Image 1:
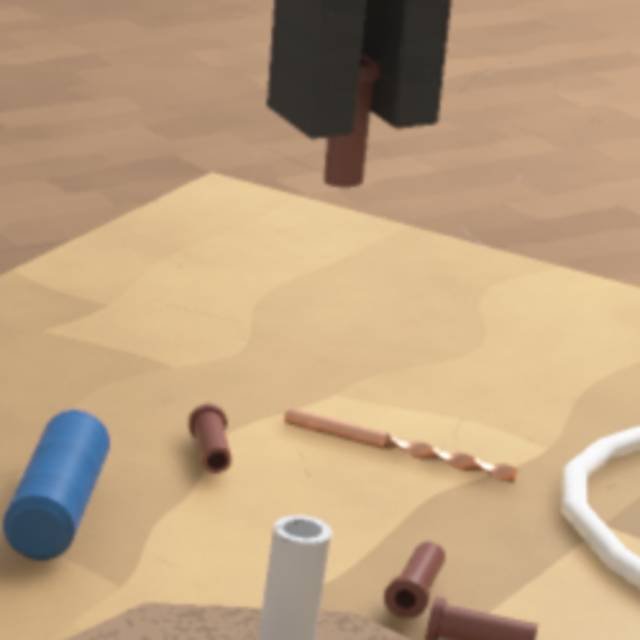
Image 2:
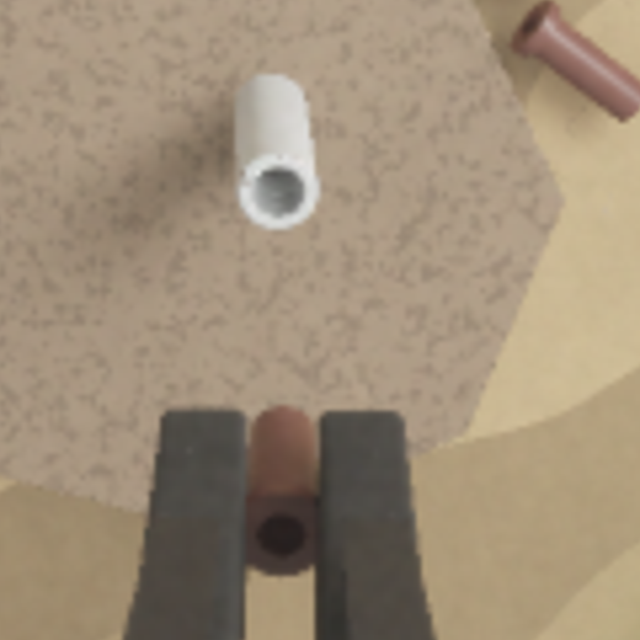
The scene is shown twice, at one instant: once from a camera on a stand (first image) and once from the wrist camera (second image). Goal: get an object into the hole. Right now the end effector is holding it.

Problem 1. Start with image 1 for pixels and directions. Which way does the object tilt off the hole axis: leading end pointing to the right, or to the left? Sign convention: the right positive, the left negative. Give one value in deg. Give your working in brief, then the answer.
Leading end at (343, 181)
10 mm back along its center line: (348, 124)
If it were straight, that would be at (351, 124)
The difference has a component of 2.9 px to the left
At about 5.99 px/mm, that's 2.9 / 5.99 = 0.5 mm
Its back end leans asin(0.5 / 10) = 3° that way, so its leading end points to the right
Final answer: 3

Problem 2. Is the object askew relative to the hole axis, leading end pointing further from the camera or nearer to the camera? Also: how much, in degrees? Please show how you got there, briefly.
If it were straight, the object would be seen about 70° from end-on
It's seen about 71° from end-on
Its back end leans 71 - 70 = 1° further from the camera, so its leading end points nearer to the camera
Final answer: Nearer, 1°

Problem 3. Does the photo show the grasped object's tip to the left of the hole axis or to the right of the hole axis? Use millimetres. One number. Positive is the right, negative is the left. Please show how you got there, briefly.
Leading end at (343, 181), hole at (302, 528)
Gap along the axis ≈ 68.7 mm
Pushed straight in, it lands at (293, 529)
Its miss has a component of 8.5 px to the left
Scale that way ≈ 5.4 px/mm
Offset = 8.5 / 5.4 = 1.6 mm
Final answer: -1.6

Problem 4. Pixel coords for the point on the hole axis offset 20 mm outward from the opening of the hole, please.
(316, 433)

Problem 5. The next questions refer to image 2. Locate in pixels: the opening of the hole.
(277, 193)

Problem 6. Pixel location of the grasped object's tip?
(282, 435)

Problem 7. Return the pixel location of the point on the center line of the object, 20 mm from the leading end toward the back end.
(281, 531)

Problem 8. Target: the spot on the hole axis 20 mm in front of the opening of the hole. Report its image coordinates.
(282, 250)

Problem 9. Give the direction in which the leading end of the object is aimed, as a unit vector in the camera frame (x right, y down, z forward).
[0.01, -0.45, 0.89]

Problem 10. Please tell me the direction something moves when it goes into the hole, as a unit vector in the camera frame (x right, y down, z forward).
[-0.03, -0.48, 0.88]

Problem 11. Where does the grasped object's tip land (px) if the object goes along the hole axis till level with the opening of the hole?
(264, 192)
